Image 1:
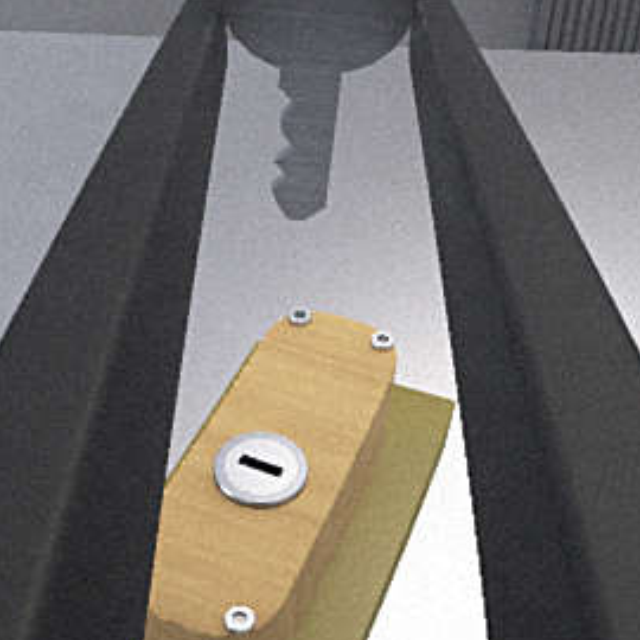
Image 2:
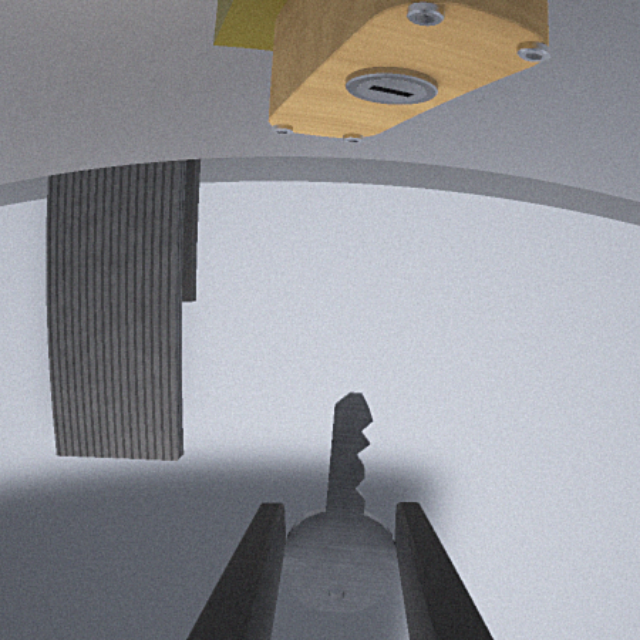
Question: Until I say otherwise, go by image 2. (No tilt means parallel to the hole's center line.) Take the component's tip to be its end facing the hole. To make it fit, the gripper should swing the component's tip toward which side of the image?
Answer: Left
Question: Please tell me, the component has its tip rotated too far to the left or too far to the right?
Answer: Too far to the right.
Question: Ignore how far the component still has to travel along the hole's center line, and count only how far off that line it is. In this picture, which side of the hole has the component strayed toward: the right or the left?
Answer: It has strayed toward the left.
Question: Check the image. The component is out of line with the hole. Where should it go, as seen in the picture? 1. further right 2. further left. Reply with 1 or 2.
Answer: 1
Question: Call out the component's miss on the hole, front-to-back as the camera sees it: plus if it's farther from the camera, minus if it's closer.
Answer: -2.0 mm
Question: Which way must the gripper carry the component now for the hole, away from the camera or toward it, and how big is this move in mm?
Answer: Away from the camera, 2.0 mm.
